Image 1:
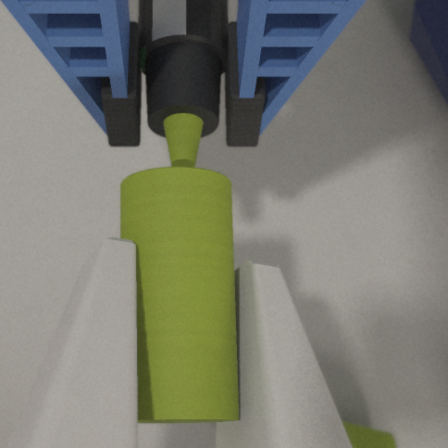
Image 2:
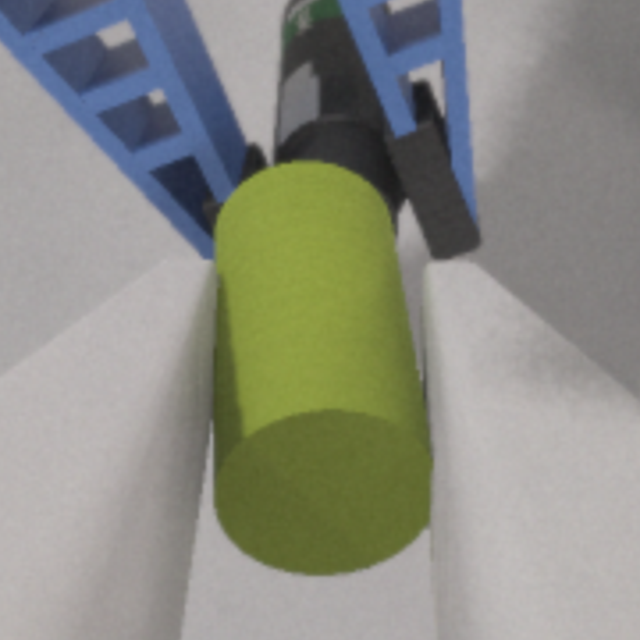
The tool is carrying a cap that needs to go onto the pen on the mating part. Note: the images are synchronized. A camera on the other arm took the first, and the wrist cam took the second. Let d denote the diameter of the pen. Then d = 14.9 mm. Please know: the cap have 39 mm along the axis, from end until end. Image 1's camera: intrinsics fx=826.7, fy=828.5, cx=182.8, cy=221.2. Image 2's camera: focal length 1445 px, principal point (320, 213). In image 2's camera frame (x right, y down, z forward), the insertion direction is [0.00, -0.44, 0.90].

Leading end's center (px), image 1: (176, 184)
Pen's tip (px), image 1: (183, 164)
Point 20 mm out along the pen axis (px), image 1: (183, 267)
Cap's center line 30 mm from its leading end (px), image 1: (178, 362)
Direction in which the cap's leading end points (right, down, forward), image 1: [-0.01, -0.96, 0.26]
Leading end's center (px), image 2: (303, 236)
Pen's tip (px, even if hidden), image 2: (342, 261)
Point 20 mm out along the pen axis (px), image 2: (345, 355)
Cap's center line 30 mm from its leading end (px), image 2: (320, 423)
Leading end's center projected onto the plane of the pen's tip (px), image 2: (304, 203)
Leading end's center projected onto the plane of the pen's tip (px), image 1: (176, 143)

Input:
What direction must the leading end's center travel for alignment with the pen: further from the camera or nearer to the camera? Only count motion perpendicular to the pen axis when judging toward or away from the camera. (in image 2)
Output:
Further

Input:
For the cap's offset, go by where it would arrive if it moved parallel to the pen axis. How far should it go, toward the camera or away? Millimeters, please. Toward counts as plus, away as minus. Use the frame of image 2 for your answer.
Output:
-7.3 mm

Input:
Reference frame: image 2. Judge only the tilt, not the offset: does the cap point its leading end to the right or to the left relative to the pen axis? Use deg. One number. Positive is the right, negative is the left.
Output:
-4

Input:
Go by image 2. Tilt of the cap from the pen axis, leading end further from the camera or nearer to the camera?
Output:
Nearer

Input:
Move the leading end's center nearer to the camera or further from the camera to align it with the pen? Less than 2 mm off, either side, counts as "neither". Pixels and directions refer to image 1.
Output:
Further

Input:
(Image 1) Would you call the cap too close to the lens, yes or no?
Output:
Yes
